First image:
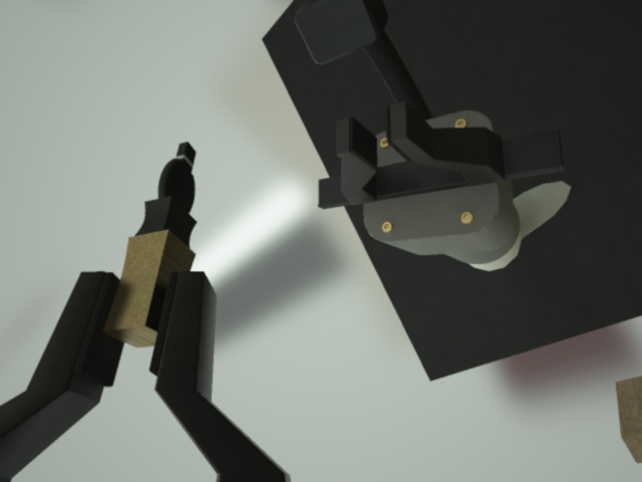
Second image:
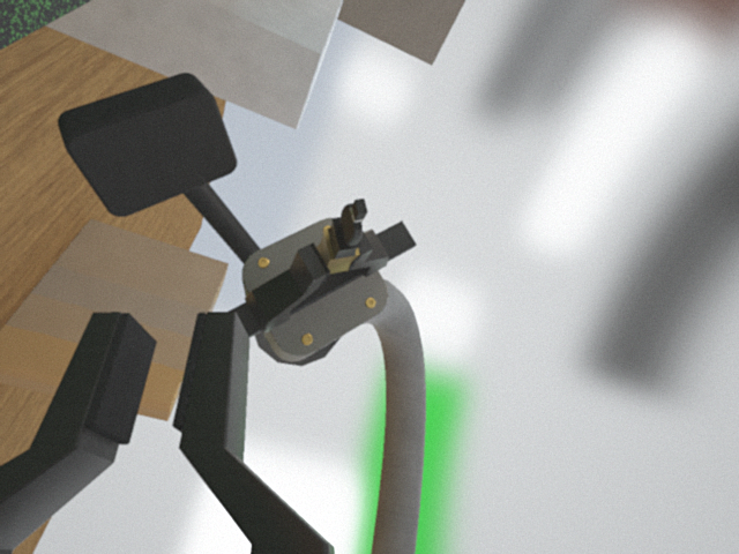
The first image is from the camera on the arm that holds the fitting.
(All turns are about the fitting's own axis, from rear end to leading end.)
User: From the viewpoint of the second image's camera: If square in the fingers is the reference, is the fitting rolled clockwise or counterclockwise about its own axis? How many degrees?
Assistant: clockwise, 17 degrees
